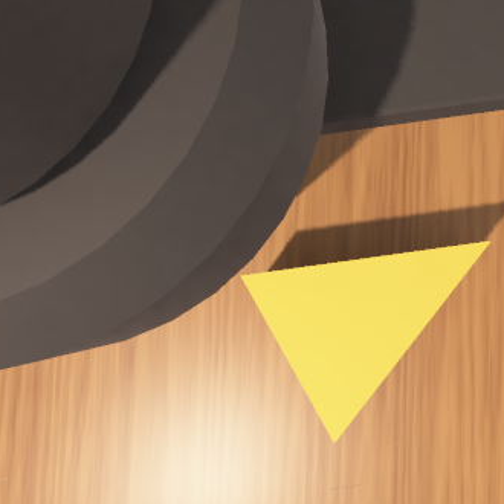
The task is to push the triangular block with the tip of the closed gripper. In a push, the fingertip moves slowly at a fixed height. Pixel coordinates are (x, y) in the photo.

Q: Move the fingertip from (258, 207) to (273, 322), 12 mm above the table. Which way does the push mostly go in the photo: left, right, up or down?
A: down

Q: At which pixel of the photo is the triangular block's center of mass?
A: (357, 315)

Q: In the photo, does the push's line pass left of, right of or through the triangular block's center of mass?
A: Left of it

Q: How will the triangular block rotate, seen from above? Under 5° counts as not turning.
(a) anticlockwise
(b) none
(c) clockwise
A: a
